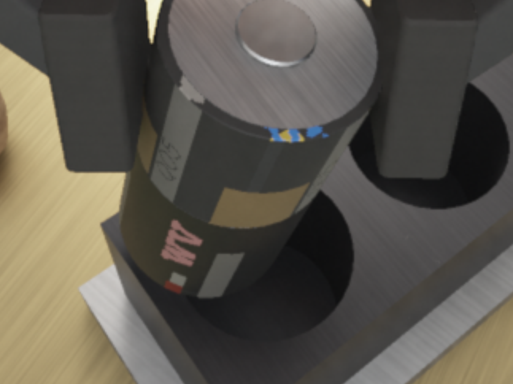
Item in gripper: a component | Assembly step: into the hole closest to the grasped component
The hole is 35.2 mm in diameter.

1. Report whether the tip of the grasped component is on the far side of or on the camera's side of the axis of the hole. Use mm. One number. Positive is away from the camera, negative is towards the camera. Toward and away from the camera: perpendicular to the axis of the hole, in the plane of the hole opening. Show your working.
Lower end at (202, 215), hole at (264, 250)
Gap along the axis ≈ 3.3 mm
Pushed straight in, it lands at (203, 222)
Its miss has a component of 30.6 px away from the camera
Scale that way ≈ 4.76 px/mm
Offset = 30.6 / 4.76 = 6.4 mm
Final answer: 6.4

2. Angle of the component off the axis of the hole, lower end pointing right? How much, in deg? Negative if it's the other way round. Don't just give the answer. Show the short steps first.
Lower end at (202, 215)
50 mm back along its center line: (257, 78)
If it were straight, that would be at (187, 73)
The difference has a component of 69.9 px right
At about 6.73 px/mm, that's 69.9 / 6.73 = 10.4 mm
Its upper end leans asin(10.4 / 50) = 12° that way, so its lower end points left
Final answer: -12

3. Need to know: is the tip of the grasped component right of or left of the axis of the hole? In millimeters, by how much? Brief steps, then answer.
Lower end at (202, 215), hole at (264, 250)
Gap along the axis ≈ 3.3 mm
Pushed straight in, it lands at (203, 222)
Its miss has a component of 59.9 px left
Scale that way ≈ 5.03 px/mm
Offset = 59.9 / 5.03 = 11.9 mm
Final answer: 11.9 mm left
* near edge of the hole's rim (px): (270, 341)
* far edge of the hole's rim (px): (259, 170)
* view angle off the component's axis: 26°
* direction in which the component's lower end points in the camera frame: [-0.22, 0.58, 0.79]
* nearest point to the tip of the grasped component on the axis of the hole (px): (264, 243)
